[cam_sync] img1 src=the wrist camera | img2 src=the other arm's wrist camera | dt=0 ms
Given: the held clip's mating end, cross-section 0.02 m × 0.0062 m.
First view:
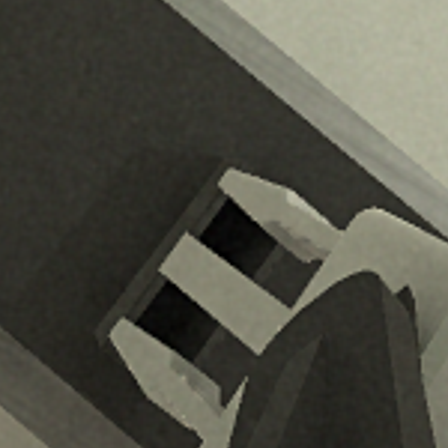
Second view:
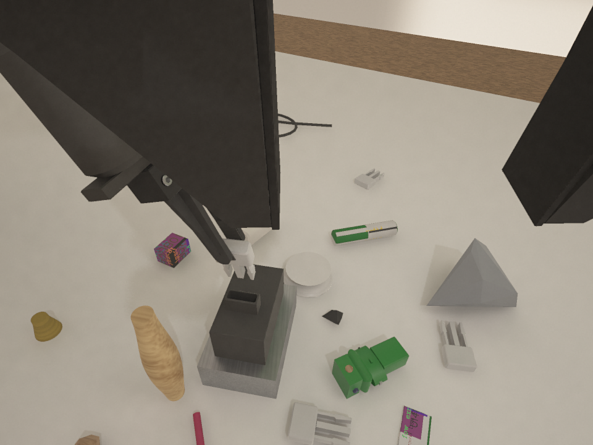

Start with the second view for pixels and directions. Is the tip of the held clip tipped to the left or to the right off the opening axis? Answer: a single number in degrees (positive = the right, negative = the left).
6.9

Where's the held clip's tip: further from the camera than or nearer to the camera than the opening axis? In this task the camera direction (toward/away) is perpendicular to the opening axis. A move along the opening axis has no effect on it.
further

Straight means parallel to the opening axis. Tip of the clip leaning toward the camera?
No

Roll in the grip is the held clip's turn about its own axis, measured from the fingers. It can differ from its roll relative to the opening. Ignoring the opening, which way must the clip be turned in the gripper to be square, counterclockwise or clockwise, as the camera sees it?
It must be turned clockwise in the gripper.

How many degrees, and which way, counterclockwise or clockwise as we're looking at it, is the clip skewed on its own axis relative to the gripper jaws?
12.3 degrees counterclockwise
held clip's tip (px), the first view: (193, 268)
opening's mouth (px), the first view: (209, 280)
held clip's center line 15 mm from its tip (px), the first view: (260, 321)
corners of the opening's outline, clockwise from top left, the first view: (244, 175), (295, 218), (171, 391), (118, 345)
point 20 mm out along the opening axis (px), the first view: (239, 301)
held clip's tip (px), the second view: (241, 274)
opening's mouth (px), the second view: (242, 296)
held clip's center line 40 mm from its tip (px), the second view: (230, 247)
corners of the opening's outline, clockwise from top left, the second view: (229, 290), (257, 294), (255, 302), (226, 298)
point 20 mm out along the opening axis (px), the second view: (239, 277)
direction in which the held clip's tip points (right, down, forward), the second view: [0.04, 0.52, 0.85]
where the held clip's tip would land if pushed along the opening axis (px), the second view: (243, 290)
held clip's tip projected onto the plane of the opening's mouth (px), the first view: (171, 253)

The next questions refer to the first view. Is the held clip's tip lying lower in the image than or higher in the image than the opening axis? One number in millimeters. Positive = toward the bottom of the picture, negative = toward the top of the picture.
-2.7
